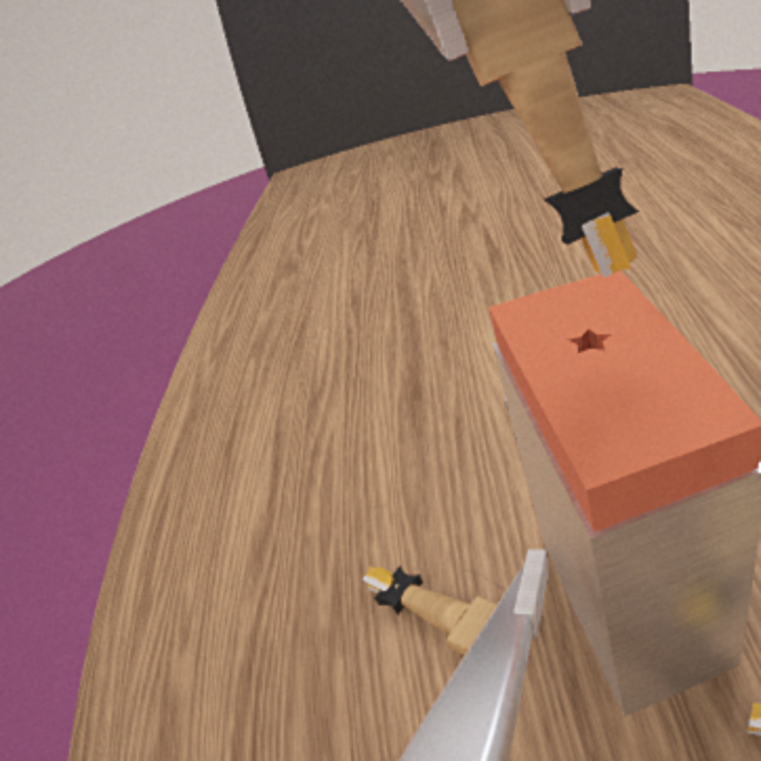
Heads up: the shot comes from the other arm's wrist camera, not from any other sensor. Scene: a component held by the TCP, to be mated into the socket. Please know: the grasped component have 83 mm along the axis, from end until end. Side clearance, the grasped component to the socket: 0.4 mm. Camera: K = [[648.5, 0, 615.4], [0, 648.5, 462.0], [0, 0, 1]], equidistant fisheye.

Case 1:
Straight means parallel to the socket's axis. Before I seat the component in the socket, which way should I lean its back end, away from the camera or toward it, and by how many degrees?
Toward the camera, by 10 degrees.
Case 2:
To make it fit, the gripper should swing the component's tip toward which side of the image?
Left
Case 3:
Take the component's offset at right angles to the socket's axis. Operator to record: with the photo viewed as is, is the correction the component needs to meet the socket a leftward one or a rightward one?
Leftward
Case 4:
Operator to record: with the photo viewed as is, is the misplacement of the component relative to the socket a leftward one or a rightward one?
Rightward
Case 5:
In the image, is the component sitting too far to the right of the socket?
Yes
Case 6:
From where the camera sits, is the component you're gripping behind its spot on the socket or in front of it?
In front
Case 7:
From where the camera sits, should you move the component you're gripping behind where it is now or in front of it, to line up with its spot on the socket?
Behind
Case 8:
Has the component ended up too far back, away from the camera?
No
